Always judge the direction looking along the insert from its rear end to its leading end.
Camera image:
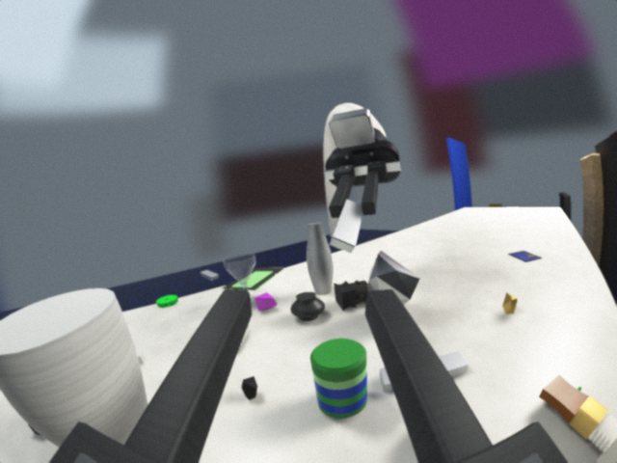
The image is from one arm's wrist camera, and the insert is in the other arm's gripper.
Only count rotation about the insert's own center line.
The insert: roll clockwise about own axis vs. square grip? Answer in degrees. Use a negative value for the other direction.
-32
